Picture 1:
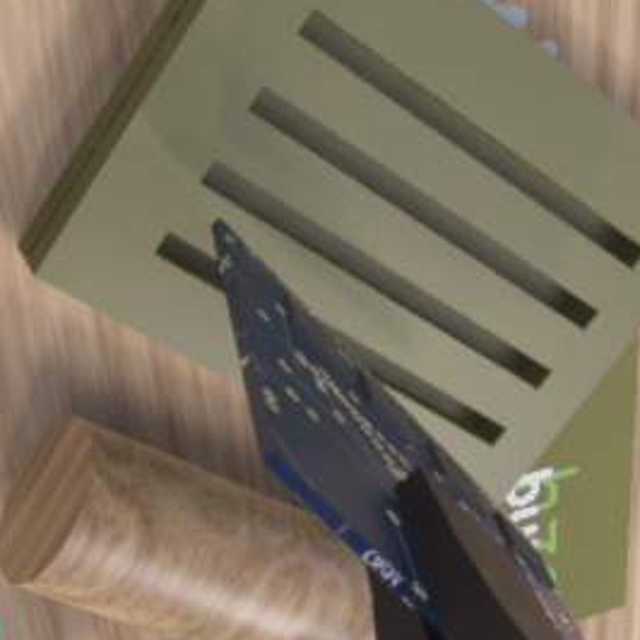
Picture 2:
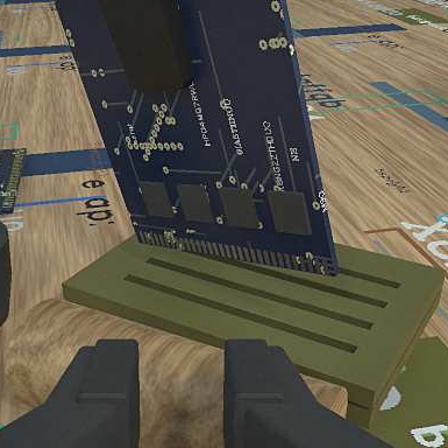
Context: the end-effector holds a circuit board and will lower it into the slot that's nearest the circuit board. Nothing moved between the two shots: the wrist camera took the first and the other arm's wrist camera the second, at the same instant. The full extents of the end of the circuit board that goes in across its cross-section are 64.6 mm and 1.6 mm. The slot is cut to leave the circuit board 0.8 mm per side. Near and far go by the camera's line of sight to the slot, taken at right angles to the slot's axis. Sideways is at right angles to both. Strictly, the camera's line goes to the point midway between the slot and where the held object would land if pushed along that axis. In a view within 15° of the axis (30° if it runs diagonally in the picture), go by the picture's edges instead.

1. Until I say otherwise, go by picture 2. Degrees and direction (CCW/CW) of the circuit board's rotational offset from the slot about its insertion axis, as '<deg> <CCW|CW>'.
12 CW
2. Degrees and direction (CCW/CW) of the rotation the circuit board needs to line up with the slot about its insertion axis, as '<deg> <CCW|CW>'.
12 CCW
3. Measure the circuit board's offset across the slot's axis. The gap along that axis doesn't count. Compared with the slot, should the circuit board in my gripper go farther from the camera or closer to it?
It should go closer to the camera.
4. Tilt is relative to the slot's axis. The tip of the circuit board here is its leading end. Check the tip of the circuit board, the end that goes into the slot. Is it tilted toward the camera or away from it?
Toward the camera
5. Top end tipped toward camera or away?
away
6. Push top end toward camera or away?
toward
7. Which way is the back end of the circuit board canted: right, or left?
It's canted left.
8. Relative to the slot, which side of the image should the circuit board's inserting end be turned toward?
Left
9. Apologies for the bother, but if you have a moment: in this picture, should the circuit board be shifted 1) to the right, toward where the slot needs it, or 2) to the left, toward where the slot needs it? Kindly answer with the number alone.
1
